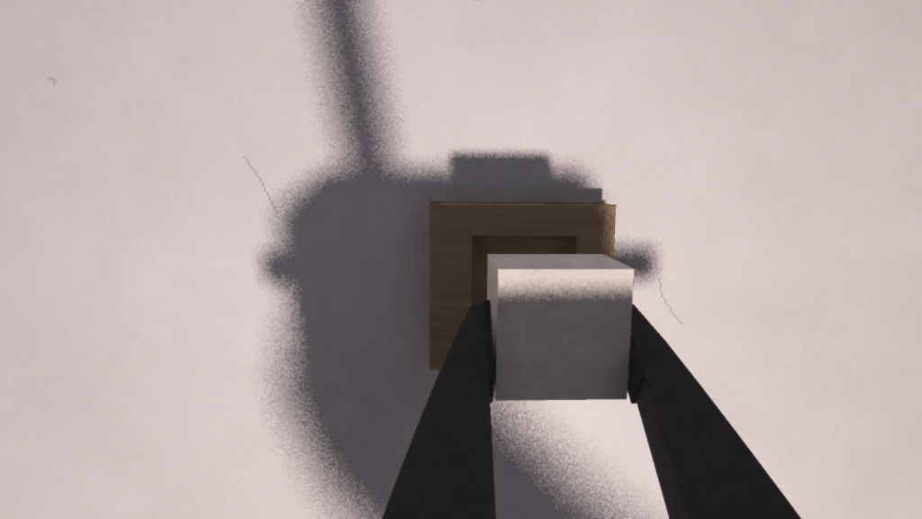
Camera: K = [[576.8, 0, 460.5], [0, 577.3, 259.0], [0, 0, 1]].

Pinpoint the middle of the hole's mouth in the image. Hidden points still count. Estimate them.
(523, 288)
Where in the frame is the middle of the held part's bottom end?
(543, 310)
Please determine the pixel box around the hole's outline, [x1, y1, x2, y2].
[470, 235, 578, 339]
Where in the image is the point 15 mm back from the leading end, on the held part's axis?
(555, 325)
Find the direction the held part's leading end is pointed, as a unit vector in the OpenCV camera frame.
[-0.05, -0.15, 0.99]
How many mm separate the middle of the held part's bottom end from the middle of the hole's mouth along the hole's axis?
Can't tell exactly when looking along the axis: probably 26 to 46 mm. A look from the side would settle it.
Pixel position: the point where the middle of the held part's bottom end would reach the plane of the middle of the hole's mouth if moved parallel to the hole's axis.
(526, 289)
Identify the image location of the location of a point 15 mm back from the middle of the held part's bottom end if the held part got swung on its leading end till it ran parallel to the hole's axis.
(555, 325)
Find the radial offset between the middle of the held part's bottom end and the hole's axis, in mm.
1.0
